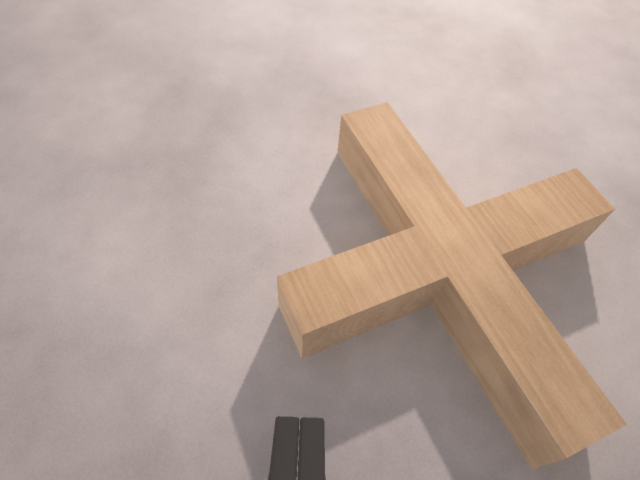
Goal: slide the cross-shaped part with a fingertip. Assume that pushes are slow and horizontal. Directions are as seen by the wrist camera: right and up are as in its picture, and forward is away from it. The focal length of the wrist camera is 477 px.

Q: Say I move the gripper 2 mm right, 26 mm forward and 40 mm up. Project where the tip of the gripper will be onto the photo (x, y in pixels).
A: (308, 285)

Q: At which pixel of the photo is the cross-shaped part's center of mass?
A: (448, 256)

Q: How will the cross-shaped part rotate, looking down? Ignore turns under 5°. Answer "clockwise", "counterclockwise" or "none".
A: clockwise

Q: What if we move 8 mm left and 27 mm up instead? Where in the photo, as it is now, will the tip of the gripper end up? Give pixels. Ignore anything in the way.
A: (271, 334)

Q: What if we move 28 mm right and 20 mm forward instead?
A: (385, 403)

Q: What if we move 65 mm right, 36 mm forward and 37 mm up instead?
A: (476, 290)

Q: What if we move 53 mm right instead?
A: (477, 426)
